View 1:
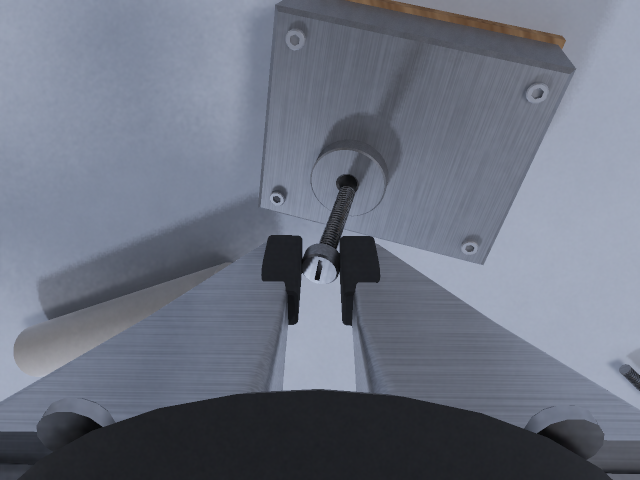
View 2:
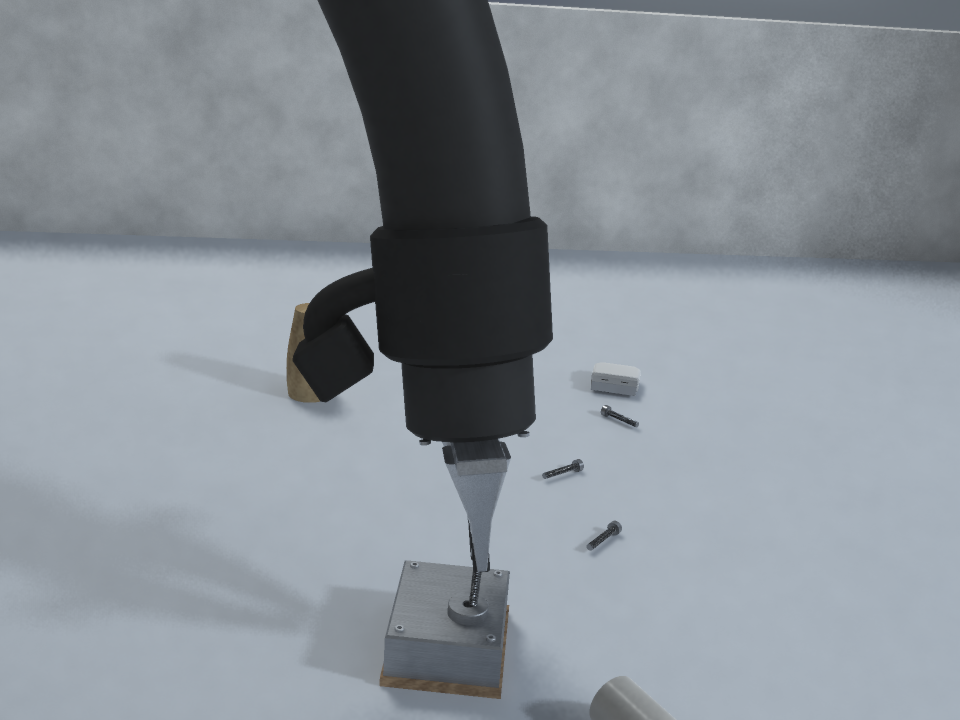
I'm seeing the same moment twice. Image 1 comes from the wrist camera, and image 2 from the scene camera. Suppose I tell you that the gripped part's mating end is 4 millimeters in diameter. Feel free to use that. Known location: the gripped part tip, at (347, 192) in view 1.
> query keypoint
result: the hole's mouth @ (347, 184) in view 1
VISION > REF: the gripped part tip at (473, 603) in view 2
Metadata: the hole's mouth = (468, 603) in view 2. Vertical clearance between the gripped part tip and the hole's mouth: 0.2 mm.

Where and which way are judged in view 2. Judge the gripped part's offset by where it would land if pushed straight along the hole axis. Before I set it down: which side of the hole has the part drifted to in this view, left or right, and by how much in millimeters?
Right, 2.1 millimeters
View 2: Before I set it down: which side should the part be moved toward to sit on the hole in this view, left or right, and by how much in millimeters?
Left, 2.1 millimeters
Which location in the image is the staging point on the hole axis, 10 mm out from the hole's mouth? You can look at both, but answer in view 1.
(339, 205)
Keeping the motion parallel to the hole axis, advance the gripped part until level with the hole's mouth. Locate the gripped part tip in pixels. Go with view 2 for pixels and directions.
(473, 603)
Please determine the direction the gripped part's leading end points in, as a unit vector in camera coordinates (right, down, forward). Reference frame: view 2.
[-0.11, 0.92, 0.39]
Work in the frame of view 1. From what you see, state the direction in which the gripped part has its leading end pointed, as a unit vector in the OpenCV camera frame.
[0.23, -0.59, 0.77]
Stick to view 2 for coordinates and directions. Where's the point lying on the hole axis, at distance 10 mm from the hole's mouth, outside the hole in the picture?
(469, 584)
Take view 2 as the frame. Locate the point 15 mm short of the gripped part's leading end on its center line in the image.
(476, 575)
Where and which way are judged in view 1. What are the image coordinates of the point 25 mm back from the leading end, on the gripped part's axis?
(323, 257)
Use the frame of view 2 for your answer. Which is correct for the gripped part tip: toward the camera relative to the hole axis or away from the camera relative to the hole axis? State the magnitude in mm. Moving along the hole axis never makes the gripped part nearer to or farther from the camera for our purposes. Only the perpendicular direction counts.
Away, 0.3 mm
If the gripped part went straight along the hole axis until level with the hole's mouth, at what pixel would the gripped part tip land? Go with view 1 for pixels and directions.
(347, 192)
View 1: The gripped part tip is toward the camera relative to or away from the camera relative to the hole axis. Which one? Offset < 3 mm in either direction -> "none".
none
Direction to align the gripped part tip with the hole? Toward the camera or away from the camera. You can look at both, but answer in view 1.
Toward
